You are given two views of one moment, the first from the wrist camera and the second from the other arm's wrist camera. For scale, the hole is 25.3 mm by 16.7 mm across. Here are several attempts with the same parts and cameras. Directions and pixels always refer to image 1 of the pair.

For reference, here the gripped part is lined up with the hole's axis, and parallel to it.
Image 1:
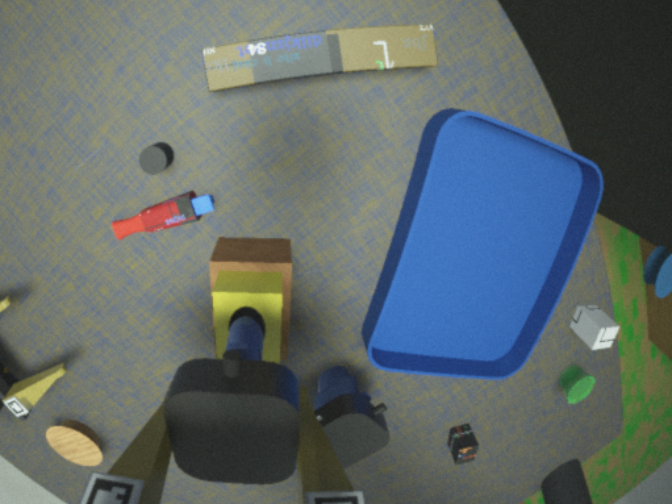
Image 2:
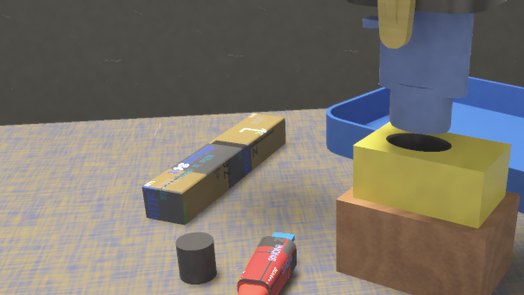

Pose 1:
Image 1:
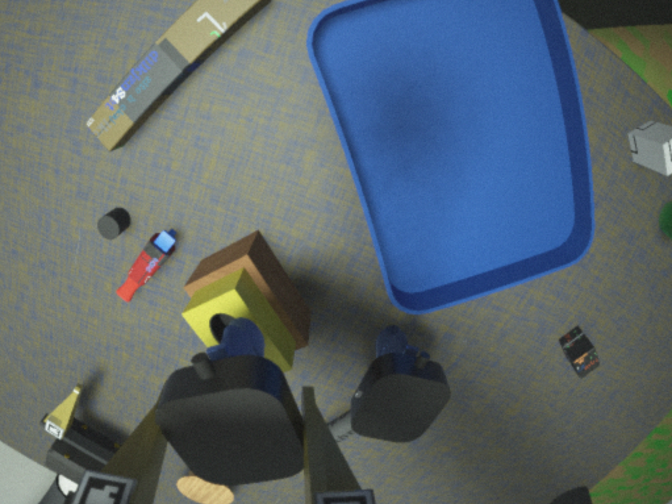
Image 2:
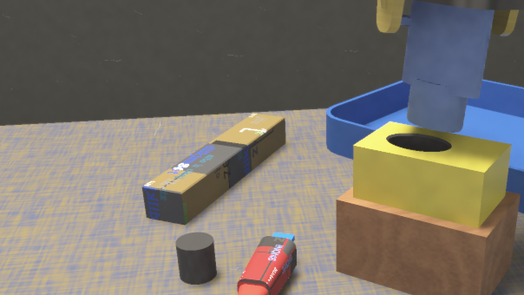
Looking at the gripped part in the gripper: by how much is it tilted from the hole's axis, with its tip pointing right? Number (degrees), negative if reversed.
-6
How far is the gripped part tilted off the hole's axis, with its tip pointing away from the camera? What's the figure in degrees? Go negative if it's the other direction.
+3
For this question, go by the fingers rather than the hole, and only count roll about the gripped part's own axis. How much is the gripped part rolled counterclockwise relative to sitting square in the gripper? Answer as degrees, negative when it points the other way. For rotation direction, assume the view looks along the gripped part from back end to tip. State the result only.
+19
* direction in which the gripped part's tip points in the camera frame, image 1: [0.02, -0.39, 0.92]

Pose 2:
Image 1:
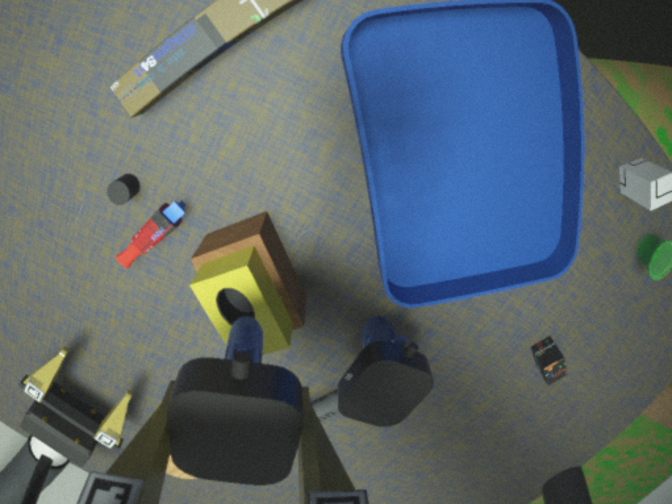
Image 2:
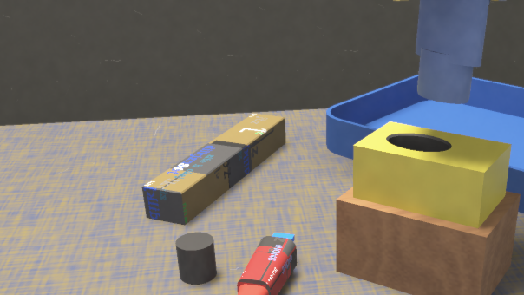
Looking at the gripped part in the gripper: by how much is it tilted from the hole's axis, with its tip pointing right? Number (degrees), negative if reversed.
-4
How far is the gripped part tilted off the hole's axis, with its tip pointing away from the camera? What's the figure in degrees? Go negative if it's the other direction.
+4
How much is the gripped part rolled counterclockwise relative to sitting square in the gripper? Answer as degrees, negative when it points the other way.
-6
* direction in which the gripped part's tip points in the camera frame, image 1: [0.03, -0.40, 0.92]

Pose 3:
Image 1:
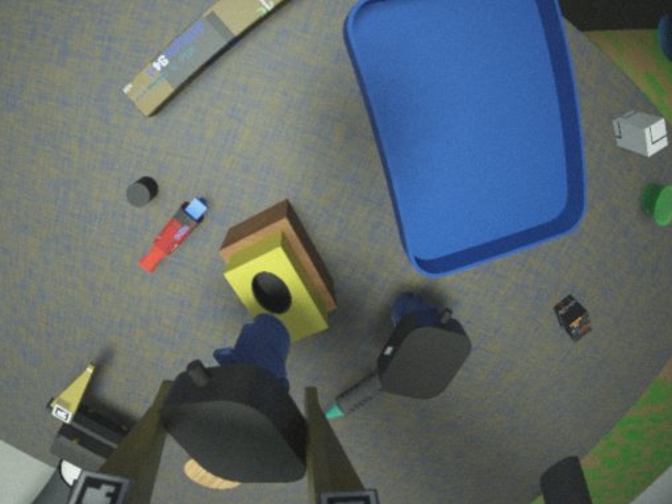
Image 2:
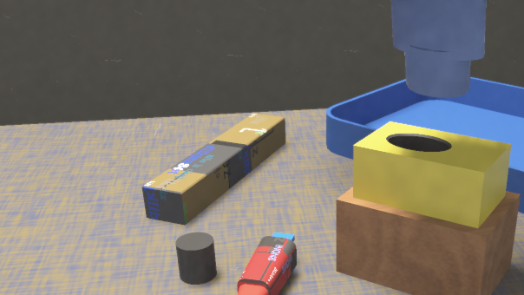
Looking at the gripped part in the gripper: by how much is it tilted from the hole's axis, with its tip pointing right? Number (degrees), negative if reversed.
+9
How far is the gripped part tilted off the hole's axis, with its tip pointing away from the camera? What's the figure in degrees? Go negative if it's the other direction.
-6
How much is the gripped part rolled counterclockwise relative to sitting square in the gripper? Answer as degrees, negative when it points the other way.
+26
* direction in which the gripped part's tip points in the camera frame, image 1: [0.23, -0.48, 0.85]

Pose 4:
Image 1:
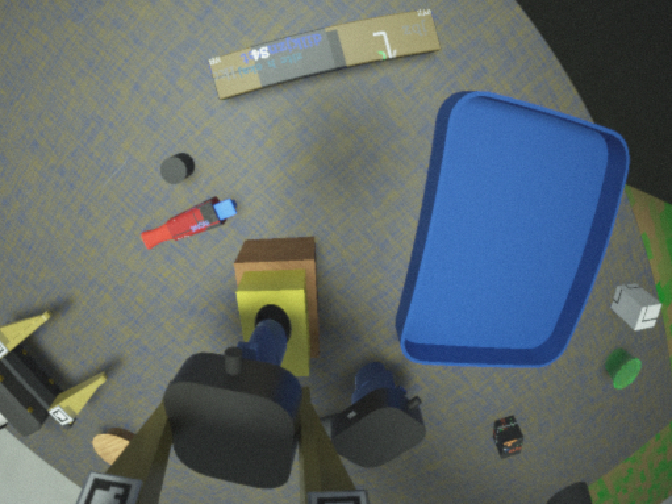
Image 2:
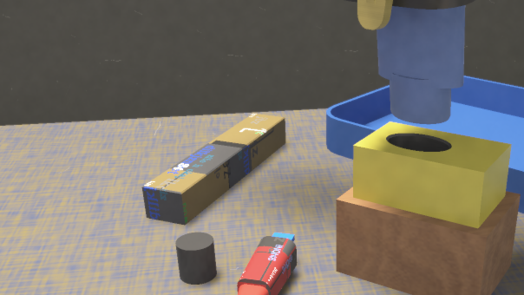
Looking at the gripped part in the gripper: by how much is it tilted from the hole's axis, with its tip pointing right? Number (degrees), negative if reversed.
+7
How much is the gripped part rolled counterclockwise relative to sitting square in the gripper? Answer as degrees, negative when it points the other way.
0
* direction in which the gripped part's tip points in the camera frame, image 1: [0.23, -0.36, 0.90]

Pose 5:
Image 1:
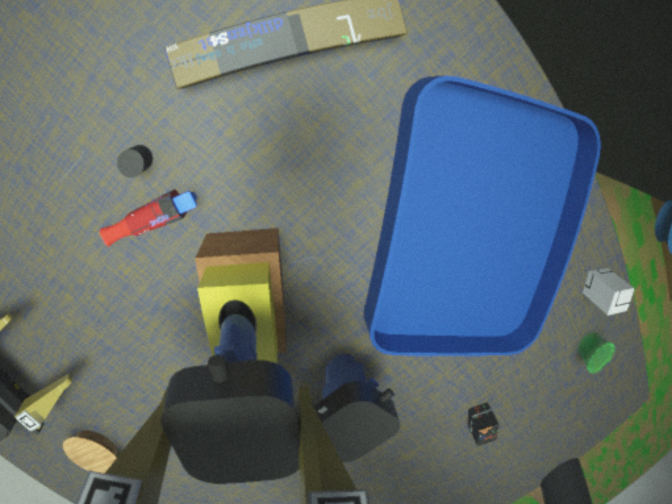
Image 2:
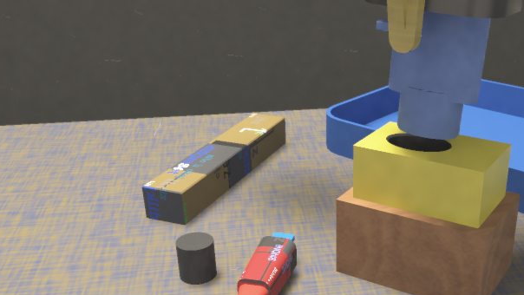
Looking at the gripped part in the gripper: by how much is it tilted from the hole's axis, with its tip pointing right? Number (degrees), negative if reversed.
-4
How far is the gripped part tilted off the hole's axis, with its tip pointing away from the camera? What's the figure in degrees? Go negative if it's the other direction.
-1
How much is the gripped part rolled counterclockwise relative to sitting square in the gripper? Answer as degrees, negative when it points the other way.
+9
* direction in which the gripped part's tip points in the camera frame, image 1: [-0.04, -0.43, 0.90]
